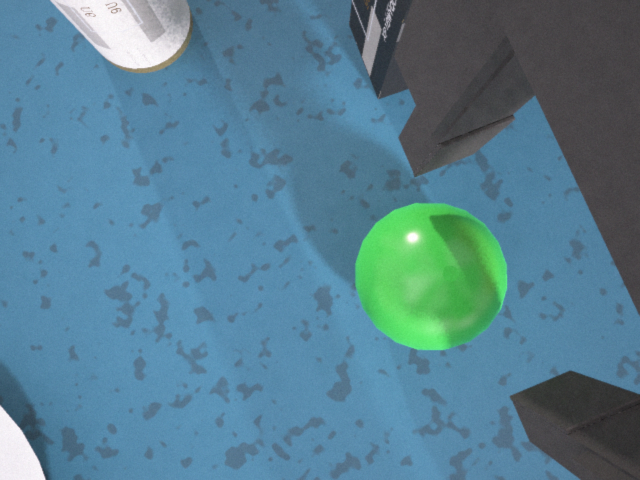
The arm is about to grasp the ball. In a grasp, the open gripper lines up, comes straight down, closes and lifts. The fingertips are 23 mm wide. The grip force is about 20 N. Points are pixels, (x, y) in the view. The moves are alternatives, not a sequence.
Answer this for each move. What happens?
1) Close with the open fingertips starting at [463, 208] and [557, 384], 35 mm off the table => A finger hits the ball on the way in.
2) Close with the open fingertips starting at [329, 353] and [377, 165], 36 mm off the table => It slips out as the fingers close.
